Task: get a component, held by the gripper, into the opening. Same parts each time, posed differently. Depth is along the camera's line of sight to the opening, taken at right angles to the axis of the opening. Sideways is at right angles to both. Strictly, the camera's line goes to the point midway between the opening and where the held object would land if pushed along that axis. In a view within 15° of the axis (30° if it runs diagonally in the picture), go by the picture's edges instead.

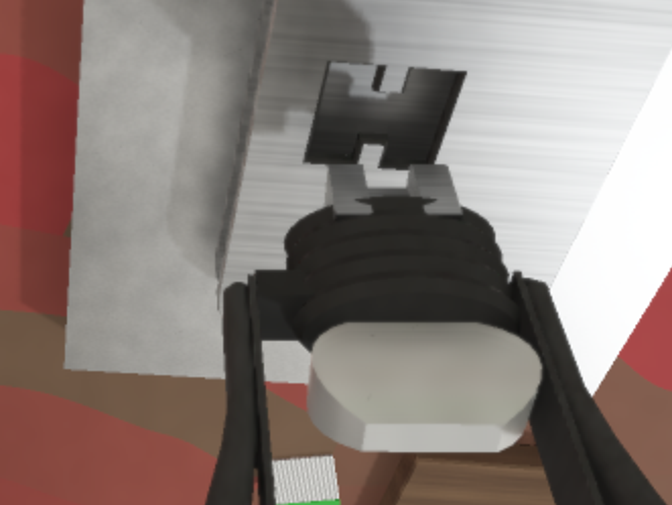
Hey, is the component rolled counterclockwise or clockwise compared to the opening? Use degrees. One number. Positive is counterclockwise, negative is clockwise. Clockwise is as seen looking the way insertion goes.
+7
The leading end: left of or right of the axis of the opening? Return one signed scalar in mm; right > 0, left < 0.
-3.4
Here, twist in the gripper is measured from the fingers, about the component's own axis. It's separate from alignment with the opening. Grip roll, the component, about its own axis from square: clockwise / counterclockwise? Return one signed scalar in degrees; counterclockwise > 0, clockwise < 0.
0
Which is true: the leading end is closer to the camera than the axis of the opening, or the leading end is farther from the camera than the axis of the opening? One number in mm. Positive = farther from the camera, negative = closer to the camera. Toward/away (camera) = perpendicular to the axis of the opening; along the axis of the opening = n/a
+7.3
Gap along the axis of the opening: 11.6 mm

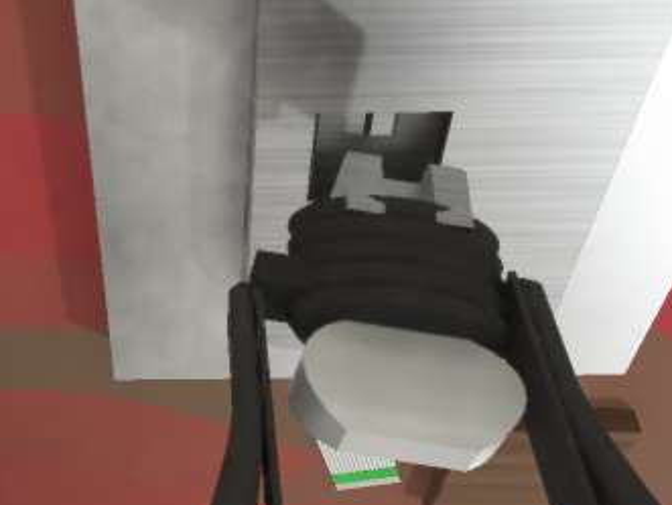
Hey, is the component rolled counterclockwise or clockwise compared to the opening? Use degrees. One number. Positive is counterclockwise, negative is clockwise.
-8
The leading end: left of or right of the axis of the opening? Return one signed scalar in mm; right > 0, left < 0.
+0.9
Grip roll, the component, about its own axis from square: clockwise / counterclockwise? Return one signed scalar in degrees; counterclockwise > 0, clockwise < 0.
-8
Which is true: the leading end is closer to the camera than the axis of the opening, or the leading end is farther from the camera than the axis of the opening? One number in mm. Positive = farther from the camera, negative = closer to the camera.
-5.2
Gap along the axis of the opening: 12.2 mm

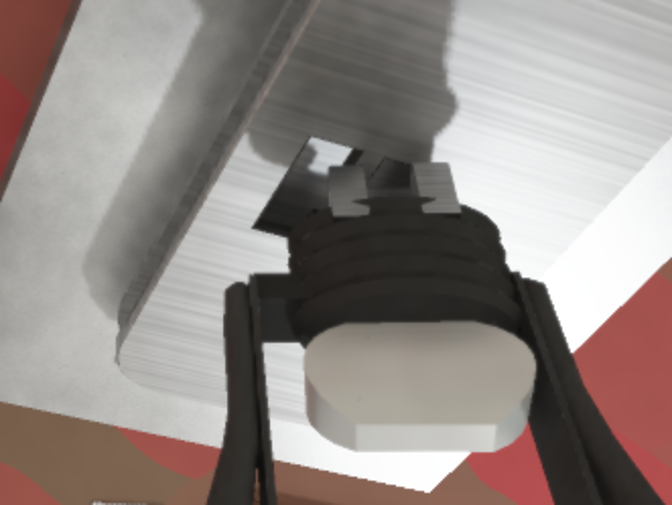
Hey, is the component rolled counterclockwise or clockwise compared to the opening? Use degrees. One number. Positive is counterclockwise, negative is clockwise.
+27
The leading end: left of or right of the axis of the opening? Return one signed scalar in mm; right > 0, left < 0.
+6.8
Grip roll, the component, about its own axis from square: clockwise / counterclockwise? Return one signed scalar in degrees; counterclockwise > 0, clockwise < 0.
+5
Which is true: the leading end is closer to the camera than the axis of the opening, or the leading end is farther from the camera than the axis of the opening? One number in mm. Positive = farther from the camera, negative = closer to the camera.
0.0
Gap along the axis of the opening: 2.5 mm

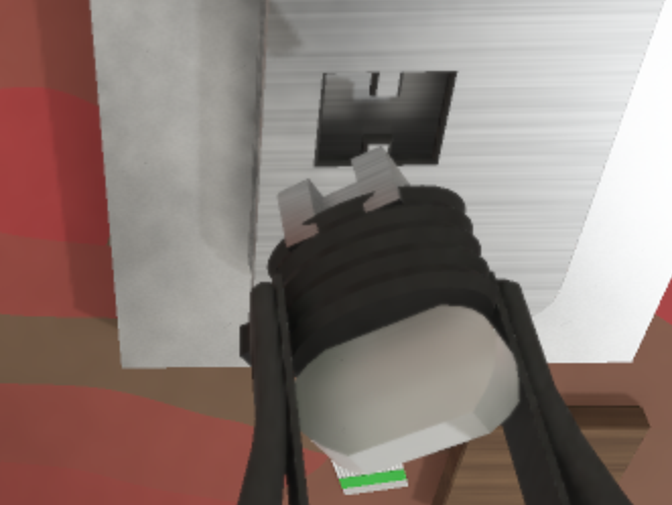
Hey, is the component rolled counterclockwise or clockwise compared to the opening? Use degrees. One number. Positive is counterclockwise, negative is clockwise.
+31
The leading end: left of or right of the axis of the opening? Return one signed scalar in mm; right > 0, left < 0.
-7.5
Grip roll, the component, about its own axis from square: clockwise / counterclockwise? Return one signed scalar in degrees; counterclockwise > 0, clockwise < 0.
+31
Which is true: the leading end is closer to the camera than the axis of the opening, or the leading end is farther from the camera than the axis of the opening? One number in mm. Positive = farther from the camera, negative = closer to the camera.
-2.3
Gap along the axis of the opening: 18.6 mm

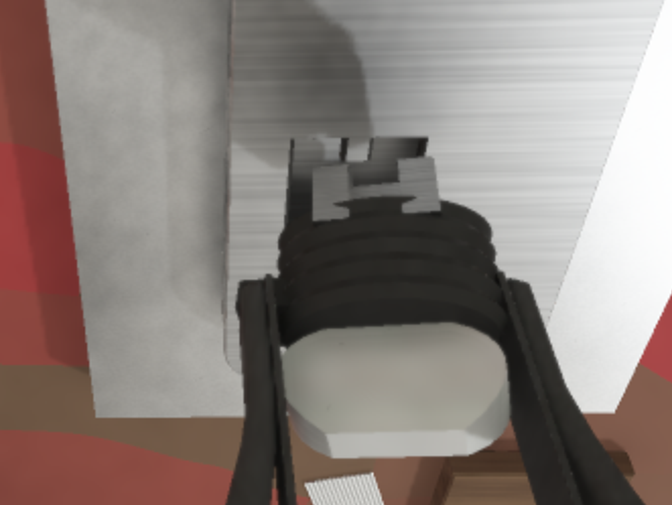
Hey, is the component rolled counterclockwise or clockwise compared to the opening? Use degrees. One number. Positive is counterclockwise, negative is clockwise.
+13
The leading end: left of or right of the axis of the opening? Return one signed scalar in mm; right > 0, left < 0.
+3.7
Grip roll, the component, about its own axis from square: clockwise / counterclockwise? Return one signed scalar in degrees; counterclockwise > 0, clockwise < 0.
+13
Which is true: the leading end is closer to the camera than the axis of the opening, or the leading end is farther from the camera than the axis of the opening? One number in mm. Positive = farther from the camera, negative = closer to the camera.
-5.3
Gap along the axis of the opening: 8.9 mm

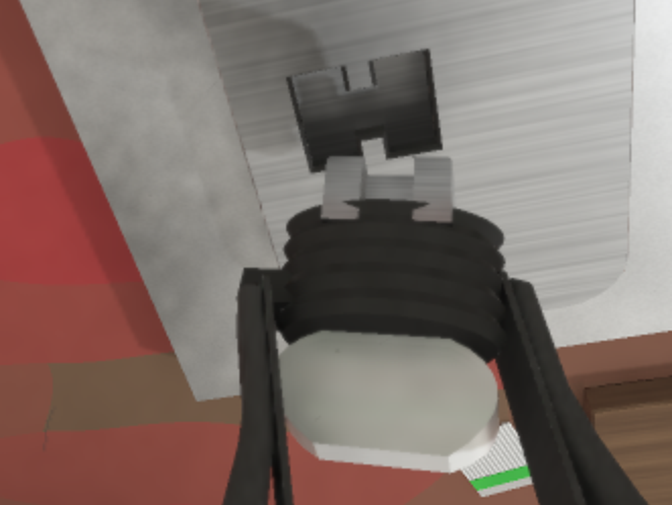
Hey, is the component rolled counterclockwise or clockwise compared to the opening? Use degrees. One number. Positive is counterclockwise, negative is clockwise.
-1
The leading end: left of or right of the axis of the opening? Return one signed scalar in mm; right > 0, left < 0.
+1.4
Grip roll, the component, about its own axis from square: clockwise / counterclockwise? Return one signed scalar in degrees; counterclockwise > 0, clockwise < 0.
+14
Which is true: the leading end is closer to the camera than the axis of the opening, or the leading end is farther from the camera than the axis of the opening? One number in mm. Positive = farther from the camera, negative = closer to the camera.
+5.8
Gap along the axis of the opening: 11.5 mm

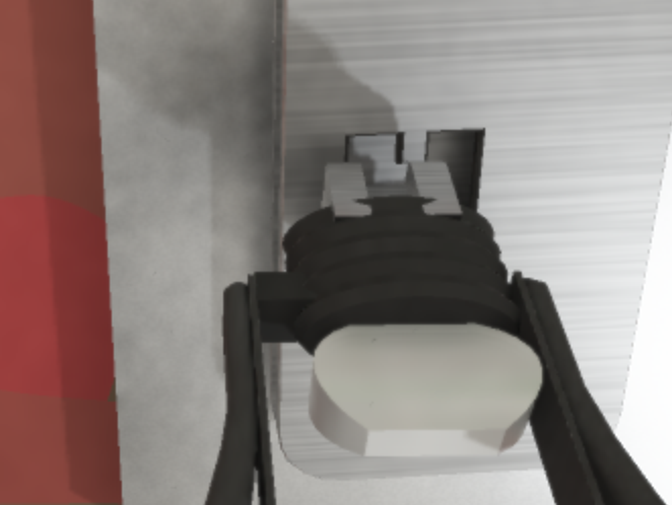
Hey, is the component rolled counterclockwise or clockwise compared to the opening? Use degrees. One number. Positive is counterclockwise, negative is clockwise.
0
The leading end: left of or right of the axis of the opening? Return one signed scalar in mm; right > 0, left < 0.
-5.2
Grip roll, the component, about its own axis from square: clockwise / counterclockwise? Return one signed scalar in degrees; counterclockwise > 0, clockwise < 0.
0
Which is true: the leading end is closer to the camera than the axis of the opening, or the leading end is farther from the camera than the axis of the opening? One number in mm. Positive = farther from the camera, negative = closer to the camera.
-3.3
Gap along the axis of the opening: 3.0 mm
